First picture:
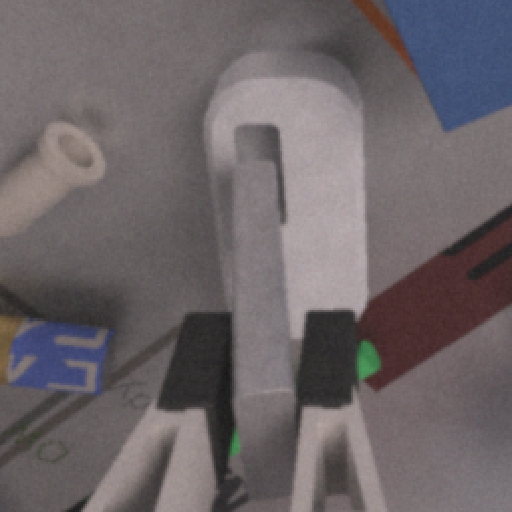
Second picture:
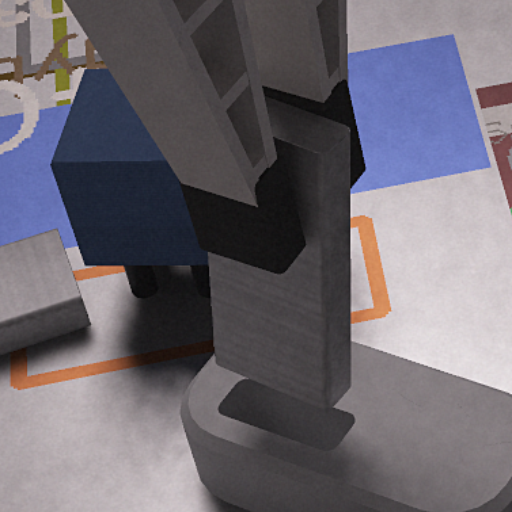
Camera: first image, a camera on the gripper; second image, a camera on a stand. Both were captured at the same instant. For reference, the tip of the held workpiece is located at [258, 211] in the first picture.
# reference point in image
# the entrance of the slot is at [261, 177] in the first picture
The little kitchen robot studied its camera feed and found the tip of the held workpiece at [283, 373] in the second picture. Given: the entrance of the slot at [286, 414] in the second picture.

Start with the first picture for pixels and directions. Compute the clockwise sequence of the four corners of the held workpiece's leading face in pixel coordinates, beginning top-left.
[229, 163], [274, 159], [283, 254], [242, 259]
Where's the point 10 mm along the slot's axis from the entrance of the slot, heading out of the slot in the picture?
[255, 205]
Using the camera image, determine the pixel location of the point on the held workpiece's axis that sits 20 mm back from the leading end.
[262, 289]
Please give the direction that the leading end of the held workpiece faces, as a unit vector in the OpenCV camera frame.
[-0.18, -0.54, 0.82]
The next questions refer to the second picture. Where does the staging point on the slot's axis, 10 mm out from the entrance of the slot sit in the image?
[275, 371]
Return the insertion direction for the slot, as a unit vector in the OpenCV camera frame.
[0.06, 0.70, 0.71]
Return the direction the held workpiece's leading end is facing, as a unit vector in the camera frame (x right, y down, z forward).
[-0.08, 0.74, 0.66]
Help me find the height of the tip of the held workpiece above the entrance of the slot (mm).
9.8
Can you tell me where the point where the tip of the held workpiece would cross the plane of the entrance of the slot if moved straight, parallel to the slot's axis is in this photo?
[293, 415]
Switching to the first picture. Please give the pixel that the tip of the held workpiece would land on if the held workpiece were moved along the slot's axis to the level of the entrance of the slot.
[263, 183]
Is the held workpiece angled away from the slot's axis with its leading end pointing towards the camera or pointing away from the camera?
Towards
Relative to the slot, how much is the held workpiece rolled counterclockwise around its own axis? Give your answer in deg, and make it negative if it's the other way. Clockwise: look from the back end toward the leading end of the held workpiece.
0
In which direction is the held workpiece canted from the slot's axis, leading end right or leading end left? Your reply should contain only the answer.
Left
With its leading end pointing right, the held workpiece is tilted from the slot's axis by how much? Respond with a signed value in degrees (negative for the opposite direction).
-8
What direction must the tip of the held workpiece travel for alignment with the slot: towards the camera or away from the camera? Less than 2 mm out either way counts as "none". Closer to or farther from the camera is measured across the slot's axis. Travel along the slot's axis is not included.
none
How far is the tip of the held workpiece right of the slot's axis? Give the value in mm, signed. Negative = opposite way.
0.6
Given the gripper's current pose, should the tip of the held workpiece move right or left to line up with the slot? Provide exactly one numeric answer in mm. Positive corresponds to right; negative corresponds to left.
-0.6
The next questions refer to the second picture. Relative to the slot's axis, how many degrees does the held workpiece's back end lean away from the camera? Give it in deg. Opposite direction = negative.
1
